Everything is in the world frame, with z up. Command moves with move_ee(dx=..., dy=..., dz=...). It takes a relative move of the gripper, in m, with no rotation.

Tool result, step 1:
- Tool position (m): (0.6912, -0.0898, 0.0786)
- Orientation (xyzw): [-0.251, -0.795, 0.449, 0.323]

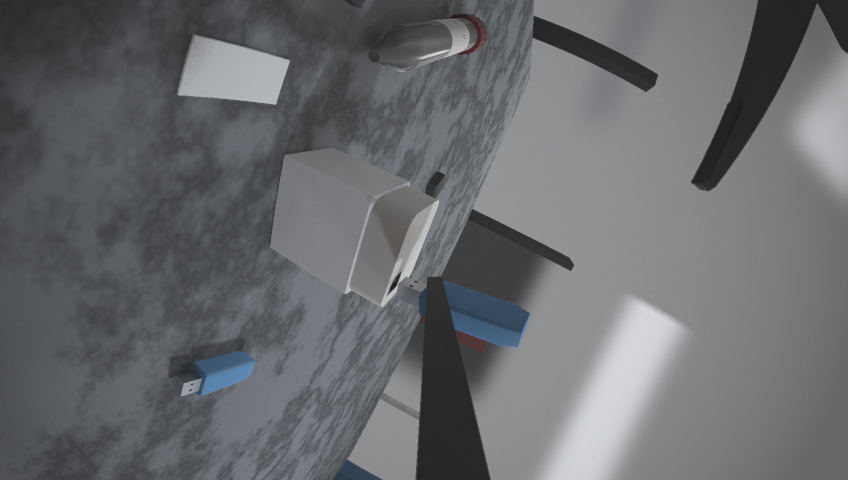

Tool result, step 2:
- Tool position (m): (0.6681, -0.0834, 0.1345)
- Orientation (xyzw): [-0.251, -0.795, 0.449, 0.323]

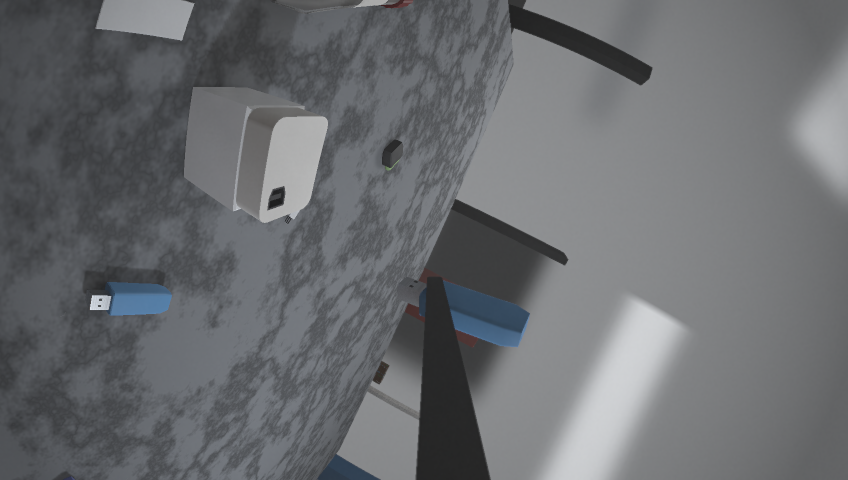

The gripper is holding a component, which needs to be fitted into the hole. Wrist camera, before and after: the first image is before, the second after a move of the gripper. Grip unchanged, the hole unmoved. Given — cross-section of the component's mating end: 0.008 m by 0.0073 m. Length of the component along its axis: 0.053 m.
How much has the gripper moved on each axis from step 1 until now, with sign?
(-0.0231, 0.0064, 0.0559)
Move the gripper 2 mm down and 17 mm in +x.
move_ee(dx=0.0170, dy=0.0000, dz=-0.0020)
